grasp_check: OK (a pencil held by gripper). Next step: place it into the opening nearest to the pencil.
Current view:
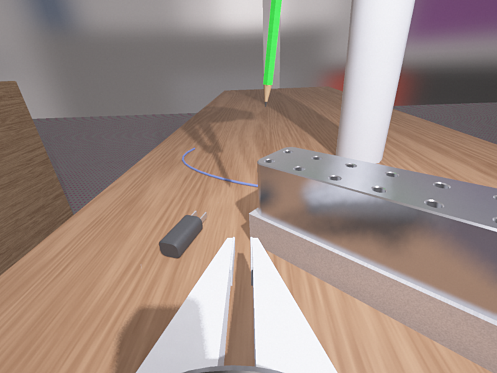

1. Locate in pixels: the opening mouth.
(269, 160)
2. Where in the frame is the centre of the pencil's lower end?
(265, 106)
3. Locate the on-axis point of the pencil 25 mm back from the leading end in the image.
(269, 71)
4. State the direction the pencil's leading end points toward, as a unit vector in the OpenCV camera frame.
[-0.07, 0.84, 0.53]
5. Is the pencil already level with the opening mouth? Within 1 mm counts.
No
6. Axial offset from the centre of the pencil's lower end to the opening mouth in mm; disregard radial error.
44.8 mm
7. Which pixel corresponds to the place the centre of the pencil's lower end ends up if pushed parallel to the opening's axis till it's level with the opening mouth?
(265, 161)
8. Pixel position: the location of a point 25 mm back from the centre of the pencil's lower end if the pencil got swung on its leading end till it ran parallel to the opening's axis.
(265, 70)
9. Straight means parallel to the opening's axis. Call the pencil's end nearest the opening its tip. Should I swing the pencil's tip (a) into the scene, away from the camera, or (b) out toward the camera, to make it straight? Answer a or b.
b
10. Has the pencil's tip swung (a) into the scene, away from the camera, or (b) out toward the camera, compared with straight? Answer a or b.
a
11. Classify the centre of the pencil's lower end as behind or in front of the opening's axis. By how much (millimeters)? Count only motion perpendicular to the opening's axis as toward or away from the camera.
Can't tell exactly from this view: probably between 5.0 mm in front and 6.0 mm behind. A closer look or another angle would help.
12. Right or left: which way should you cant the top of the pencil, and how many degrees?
Left, 7 degrees
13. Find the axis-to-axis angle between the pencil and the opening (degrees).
8
